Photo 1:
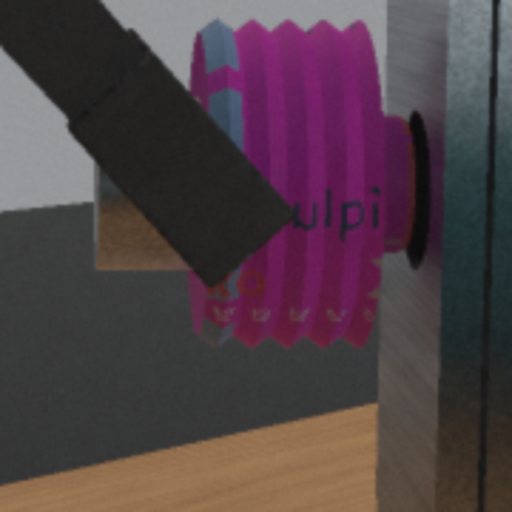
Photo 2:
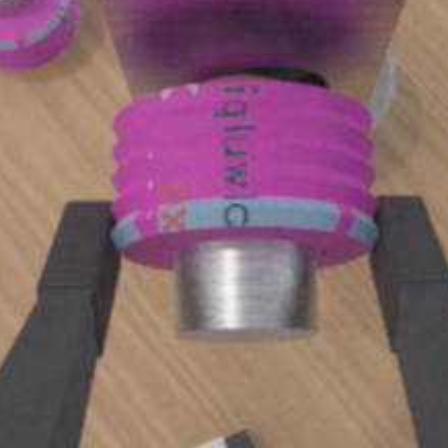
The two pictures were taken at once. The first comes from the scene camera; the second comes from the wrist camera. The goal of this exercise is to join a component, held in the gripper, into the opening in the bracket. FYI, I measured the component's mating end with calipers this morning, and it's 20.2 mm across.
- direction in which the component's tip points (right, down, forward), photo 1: [1.00, 0.01, 0.04]
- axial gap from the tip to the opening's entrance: 0.001 m
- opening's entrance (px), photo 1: (415, 190)
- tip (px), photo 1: (402, 183)
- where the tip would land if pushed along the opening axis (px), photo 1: (408, 183)
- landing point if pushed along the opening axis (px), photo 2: (242, 90)

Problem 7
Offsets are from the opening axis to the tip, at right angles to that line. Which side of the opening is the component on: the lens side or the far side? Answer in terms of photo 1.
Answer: the far side

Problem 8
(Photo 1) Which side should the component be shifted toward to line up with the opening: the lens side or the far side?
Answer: the lens side
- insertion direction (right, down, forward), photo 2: [-0.02, -0.97, 0.23]
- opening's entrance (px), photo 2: (268, 90)
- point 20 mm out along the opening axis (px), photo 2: (270, 194)

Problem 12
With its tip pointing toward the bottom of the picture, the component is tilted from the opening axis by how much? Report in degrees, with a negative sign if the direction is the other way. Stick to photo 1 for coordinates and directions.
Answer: 0.0
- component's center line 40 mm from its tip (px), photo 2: (245, 309)
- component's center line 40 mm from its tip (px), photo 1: (128, 182)
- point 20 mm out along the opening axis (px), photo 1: (275, 189)
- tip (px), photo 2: (242, 94)

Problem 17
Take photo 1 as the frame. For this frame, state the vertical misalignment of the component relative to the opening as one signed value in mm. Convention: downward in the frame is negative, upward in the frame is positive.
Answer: +1 mm

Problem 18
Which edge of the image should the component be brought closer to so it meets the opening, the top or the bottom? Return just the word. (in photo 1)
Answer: bottom
